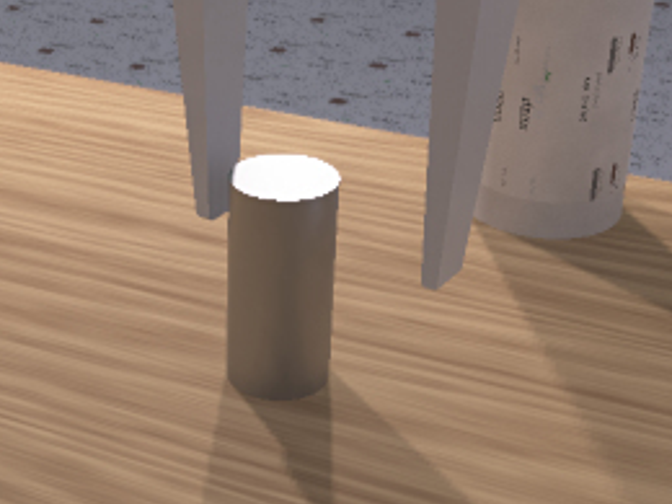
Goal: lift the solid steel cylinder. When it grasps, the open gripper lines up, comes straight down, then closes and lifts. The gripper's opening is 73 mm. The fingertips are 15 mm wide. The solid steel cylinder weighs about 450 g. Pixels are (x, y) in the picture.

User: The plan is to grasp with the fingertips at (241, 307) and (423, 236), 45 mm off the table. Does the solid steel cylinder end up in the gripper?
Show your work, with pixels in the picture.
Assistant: Way in: clear.
The fingers overlap it by 23 mm from their tips.
They meet a corner or a slope.
That's too steep for friction to hold.
Answer: No.
